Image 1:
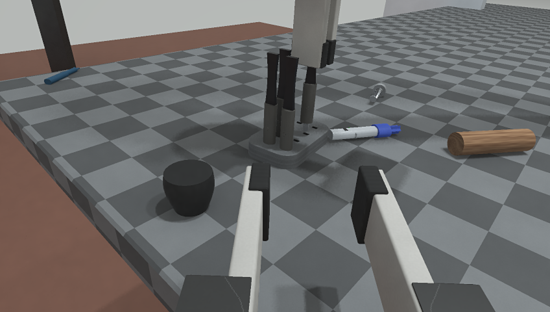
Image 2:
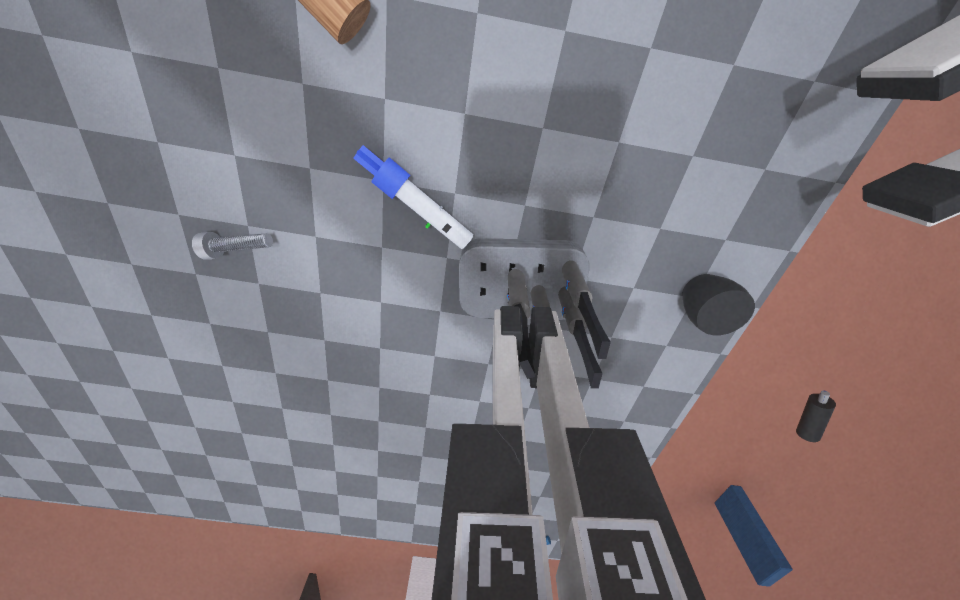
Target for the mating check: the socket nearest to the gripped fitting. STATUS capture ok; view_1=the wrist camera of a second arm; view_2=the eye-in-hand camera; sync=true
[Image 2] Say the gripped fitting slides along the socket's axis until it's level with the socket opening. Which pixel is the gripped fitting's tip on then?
(514, 267)
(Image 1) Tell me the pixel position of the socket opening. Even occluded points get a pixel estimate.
(305, 133)
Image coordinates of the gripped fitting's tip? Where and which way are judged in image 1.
(305, 130)
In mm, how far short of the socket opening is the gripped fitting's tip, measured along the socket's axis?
3.7 mm
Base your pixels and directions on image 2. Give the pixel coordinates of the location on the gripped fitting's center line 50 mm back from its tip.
(521, 323)
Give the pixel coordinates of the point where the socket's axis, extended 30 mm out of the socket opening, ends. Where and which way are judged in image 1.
(309, 100)
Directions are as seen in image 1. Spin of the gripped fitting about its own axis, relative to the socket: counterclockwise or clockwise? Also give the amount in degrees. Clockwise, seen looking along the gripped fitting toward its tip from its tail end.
Can't tell exactly from this view: probably between 2° counterclockwise and 33° counterclockwise. A closer look or another angle would help.
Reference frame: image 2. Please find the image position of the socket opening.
(512, 267)
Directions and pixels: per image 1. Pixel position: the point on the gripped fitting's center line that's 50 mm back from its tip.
(311, 71)
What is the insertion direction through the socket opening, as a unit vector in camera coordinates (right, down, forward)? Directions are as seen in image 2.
[0.03, -0.52, 0.85]
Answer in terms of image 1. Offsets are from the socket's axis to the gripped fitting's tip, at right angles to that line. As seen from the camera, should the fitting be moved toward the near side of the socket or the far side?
far
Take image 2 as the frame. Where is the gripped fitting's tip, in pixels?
(515, 270)
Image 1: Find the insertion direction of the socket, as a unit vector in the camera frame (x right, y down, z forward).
[-0.04, 0.86, 0.51]
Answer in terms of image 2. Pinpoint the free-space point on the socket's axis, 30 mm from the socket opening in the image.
(515, 295)
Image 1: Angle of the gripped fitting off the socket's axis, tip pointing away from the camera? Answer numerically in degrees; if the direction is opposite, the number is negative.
0
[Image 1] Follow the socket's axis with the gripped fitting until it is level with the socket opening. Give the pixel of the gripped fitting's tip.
(304, 134)
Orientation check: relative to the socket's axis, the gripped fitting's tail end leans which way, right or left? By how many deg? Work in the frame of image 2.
0°
